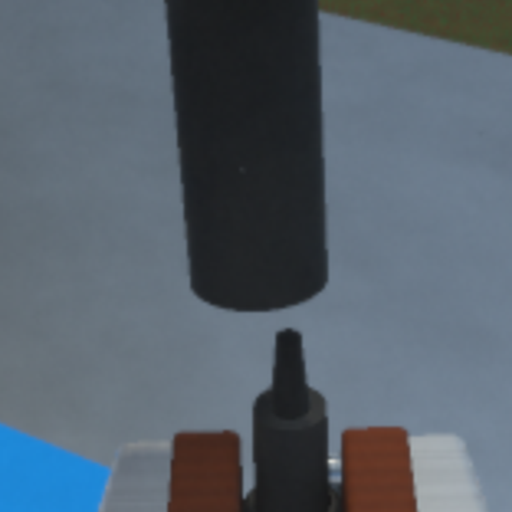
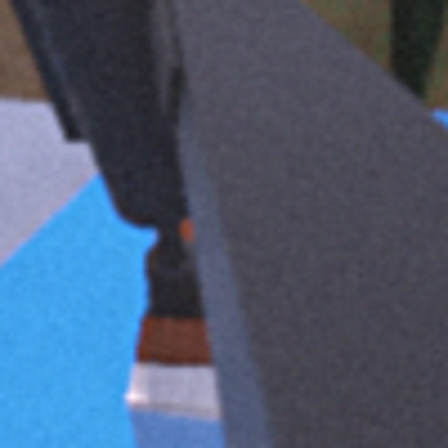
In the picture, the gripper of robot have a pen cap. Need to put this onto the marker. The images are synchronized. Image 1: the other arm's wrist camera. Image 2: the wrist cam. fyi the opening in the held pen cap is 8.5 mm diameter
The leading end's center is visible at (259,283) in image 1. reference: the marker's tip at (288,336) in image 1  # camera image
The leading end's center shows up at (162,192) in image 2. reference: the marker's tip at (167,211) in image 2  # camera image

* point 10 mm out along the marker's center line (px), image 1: (286,238)
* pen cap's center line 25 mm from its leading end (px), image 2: (103,28)
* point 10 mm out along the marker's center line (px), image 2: (160,150)
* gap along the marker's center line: 6 mm
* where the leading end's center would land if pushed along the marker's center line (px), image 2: (166,226)
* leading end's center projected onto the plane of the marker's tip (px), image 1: (261,338)
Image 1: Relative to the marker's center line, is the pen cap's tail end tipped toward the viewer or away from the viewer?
away
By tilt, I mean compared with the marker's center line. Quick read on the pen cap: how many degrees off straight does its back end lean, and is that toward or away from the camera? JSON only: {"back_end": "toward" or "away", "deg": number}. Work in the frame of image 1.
{"back_end": "away", "deg": 9.7}
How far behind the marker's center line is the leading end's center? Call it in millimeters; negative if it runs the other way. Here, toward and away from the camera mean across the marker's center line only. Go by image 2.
-2
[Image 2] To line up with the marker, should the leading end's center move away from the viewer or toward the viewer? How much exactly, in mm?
away, 2 mm
